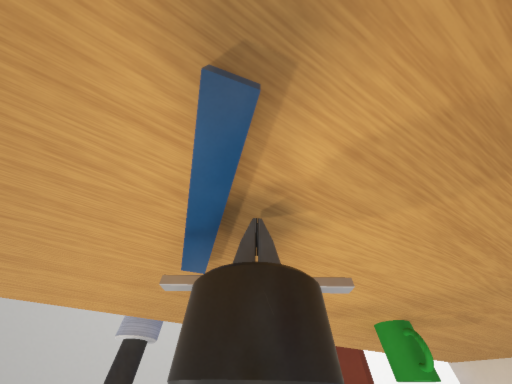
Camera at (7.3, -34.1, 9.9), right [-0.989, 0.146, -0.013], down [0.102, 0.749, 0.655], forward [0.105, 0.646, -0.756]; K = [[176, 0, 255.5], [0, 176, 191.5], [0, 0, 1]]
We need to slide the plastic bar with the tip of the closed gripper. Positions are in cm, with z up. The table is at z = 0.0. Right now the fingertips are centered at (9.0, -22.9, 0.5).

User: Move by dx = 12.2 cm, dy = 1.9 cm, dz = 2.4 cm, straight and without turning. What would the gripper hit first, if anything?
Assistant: The plastic bar

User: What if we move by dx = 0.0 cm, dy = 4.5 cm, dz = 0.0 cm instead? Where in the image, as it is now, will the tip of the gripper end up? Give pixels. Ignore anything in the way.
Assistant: (263, 250)
